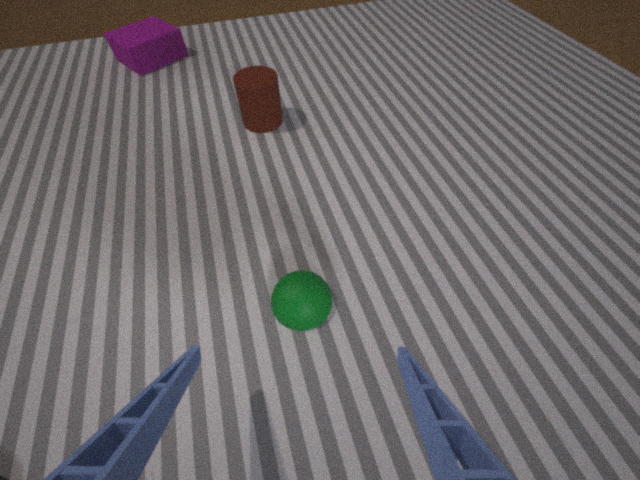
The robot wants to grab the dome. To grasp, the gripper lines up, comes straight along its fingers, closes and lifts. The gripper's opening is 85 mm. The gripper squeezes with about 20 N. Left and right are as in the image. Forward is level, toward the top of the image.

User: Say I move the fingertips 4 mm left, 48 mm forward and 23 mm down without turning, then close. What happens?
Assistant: It slips out of the fingers as they lift.

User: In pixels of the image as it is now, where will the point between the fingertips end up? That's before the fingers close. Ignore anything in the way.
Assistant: (298, 280)

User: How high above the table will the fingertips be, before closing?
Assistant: 16 mm

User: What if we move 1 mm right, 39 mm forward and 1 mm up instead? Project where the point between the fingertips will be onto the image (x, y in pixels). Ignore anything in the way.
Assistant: (303, 273)

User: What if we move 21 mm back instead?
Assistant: (296, 407)
